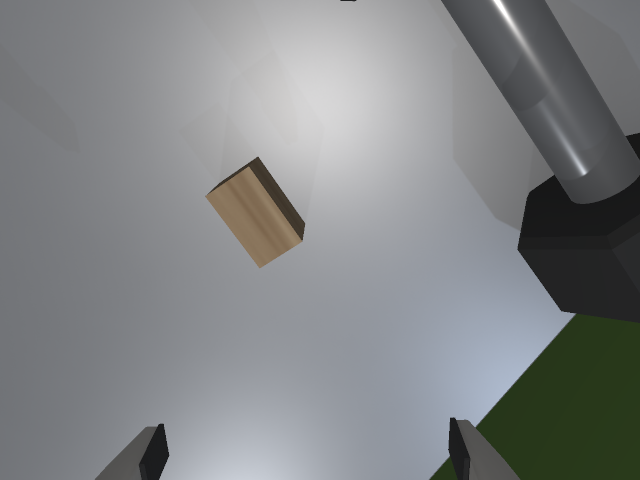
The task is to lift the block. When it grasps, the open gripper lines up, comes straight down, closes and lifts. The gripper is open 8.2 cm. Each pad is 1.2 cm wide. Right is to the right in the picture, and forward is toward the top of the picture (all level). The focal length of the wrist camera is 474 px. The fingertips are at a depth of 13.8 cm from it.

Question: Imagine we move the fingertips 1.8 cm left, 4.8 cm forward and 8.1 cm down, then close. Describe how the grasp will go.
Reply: It's held firmly, and lifts cleanly.

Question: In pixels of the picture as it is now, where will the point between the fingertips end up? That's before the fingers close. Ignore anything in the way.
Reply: (270, 204)

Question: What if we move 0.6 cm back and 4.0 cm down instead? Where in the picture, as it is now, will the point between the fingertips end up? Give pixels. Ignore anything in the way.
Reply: (311, 372)

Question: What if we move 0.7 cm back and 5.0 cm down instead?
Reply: (312, 361)

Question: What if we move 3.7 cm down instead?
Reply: (311, 364)
